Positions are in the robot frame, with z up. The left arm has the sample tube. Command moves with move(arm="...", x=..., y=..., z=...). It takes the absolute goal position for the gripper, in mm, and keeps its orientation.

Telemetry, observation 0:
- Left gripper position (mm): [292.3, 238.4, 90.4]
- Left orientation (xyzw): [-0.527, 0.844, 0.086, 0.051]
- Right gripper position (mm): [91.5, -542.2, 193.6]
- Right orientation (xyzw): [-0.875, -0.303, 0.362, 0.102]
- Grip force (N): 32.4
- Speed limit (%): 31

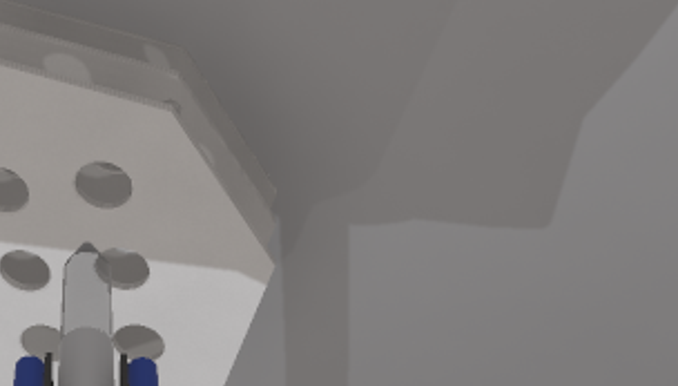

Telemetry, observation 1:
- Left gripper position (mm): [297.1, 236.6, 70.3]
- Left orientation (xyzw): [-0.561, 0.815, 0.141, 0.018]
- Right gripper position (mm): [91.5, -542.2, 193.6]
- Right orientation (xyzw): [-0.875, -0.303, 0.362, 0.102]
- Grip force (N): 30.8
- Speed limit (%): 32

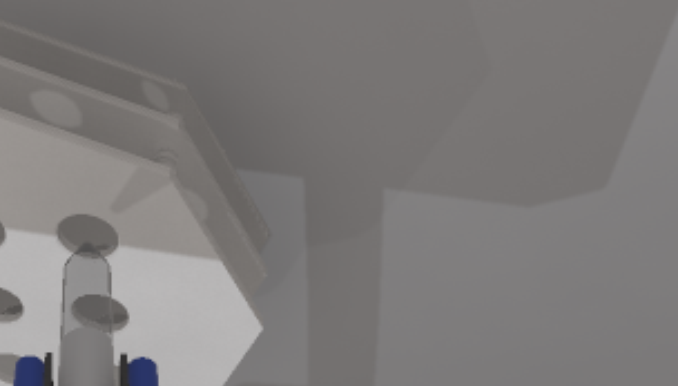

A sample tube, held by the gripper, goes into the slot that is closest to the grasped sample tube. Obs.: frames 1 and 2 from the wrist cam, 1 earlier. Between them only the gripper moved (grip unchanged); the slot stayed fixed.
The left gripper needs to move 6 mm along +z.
move(arm="left", x=297.1, y=236.6, z=76.3)
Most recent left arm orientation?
[-0.561, 0.815, 0.141, 0.018]
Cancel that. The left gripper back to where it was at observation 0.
move(arm="left", x=292.3, y=238.4, z=90.4)
